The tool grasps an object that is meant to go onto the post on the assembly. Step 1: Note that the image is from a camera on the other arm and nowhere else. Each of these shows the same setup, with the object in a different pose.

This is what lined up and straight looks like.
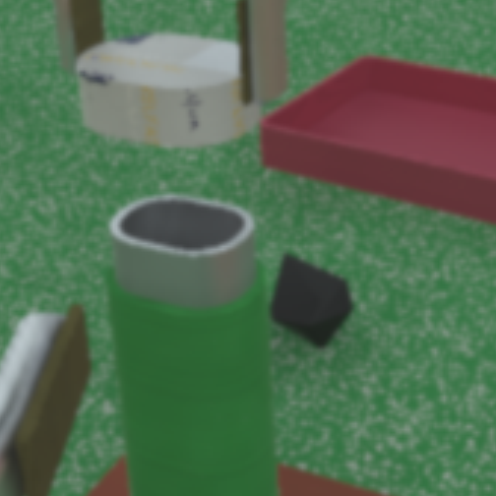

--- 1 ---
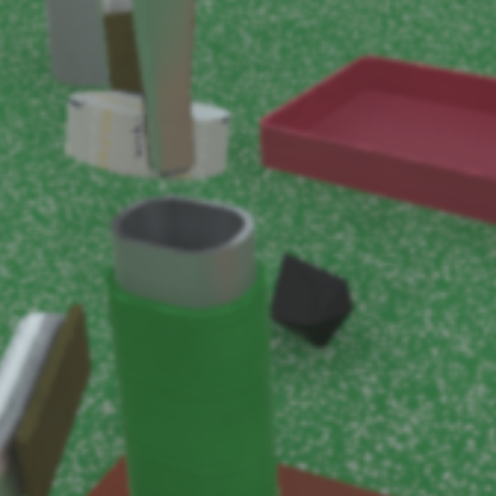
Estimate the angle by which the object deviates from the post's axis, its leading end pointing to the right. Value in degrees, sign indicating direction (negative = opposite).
-10
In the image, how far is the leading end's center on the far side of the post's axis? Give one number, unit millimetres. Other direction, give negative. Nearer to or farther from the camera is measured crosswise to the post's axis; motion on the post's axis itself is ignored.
10
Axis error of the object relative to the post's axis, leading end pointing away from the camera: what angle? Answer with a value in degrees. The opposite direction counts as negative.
-14
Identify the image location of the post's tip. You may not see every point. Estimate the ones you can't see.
[182, 223]
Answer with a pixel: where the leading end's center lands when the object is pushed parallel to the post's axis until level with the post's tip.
[149, 205]

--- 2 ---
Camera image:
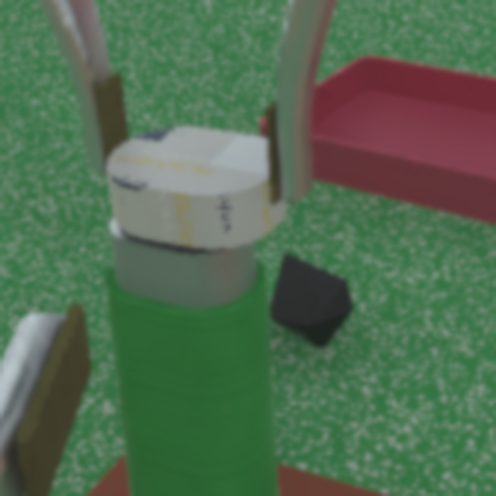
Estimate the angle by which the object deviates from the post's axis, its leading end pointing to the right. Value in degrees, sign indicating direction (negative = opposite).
1
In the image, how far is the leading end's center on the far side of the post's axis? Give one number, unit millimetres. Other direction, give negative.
-1
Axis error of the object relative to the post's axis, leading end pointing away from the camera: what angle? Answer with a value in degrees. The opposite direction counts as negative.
2
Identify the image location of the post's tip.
[182, 223]
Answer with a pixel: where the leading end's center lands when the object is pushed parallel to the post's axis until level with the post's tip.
[201, 223]

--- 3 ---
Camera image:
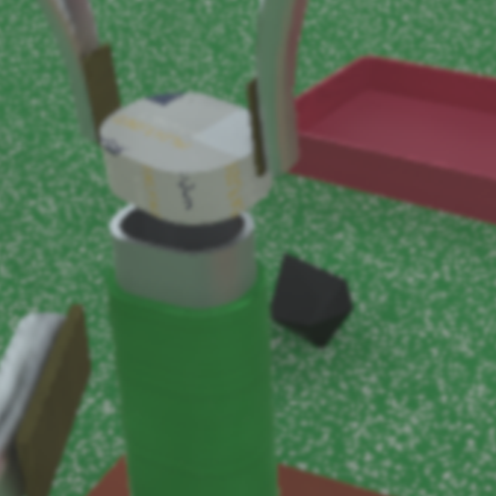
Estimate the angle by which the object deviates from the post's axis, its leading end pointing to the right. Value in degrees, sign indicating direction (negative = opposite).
3
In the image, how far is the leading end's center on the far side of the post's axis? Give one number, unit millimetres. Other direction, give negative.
4
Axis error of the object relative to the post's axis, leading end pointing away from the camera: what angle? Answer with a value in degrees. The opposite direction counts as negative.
5
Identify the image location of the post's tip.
[182, 223]
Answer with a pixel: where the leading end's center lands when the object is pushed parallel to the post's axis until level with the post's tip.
[193, 214]

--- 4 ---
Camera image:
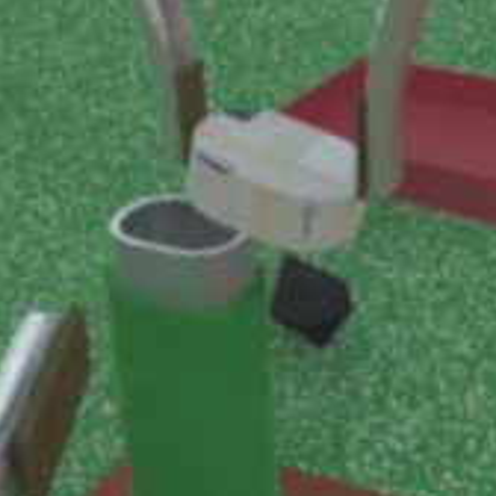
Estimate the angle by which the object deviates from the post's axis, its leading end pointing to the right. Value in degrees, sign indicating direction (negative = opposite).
-12
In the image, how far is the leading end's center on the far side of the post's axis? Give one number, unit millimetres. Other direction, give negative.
-8
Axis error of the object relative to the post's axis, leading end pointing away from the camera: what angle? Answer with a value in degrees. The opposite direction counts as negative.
6
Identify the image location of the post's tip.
[182, 223]
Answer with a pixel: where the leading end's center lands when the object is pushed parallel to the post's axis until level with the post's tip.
[274, 234]

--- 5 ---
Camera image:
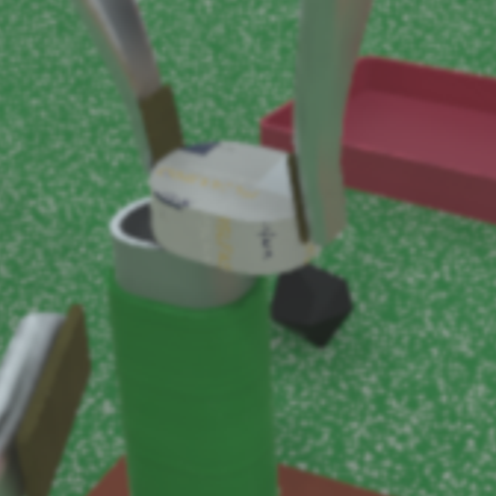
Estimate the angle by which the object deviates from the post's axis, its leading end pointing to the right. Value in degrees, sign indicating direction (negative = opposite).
-2
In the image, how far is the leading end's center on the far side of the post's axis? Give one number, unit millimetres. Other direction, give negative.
-8
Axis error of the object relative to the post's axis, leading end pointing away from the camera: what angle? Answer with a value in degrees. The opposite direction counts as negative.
4
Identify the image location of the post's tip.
[182, 223]
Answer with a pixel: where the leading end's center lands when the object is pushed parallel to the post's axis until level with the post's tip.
[241, 236]

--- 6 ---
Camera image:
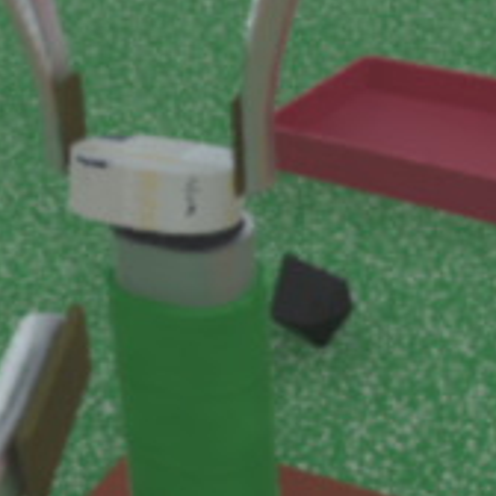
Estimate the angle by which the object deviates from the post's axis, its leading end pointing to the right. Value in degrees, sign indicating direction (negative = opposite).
-8
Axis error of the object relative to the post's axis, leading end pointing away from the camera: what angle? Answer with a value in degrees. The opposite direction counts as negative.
-11
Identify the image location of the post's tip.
[182, 223]
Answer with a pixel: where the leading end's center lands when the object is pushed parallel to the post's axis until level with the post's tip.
[157, 225]

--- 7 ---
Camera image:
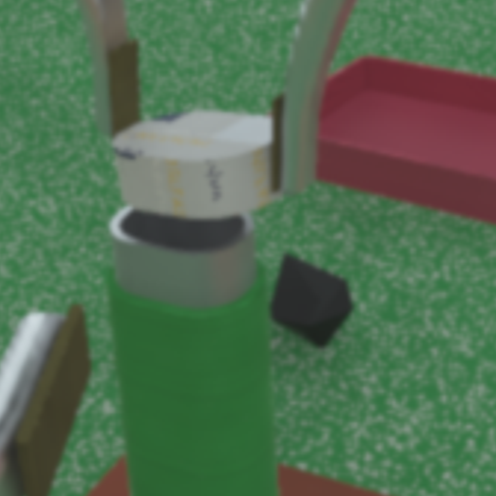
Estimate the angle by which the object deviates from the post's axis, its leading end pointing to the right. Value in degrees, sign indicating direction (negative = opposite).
4
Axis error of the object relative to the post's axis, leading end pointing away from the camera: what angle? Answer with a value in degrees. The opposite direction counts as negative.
-6
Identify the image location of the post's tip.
[182, 223]
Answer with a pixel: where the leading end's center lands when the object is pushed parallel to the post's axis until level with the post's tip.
[208, 222]
